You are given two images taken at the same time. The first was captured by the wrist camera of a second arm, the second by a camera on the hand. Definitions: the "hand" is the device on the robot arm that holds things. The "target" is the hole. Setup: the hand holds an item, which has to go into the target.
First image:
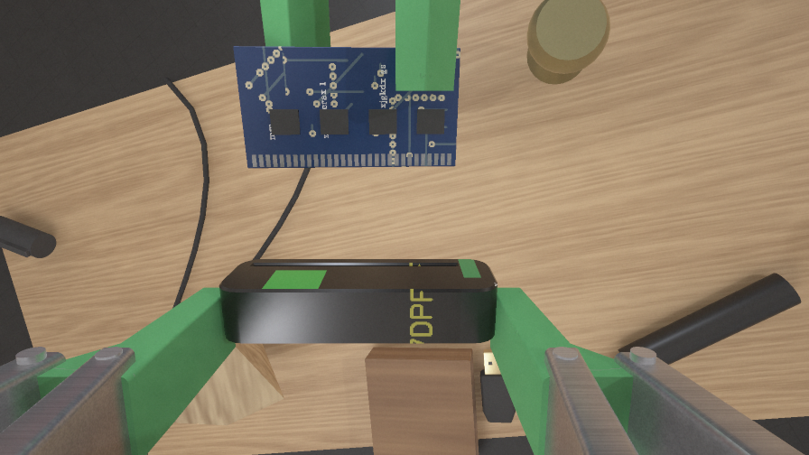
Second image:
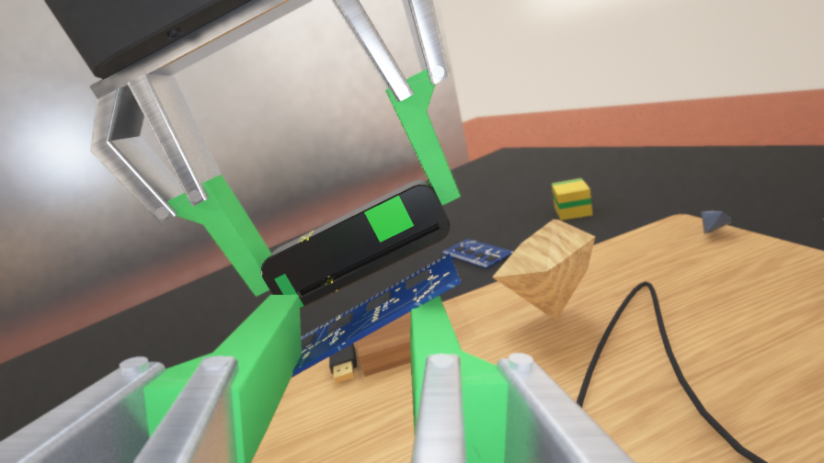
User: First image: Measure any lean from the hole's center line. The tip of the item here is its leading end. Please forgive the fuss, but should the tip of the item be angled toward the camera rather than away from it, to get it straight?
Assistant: Yes
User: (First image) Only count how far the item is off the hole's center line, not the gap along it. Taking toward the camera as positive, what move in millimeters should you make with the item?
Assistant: 5.7 mm
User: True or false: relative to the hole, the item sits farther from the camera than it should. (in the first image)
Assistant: True
